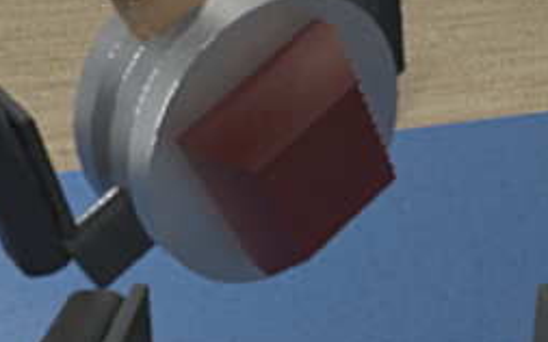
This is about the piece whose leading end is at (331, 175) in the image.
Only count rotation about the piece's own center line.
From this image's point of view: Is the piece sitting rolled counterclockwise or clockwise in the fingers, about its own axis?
Counterclockwise
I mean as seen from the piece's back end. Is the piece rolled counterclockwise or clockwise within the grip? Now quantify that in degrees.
13° clockwise
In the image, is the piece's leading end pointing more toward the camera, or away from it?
Toward
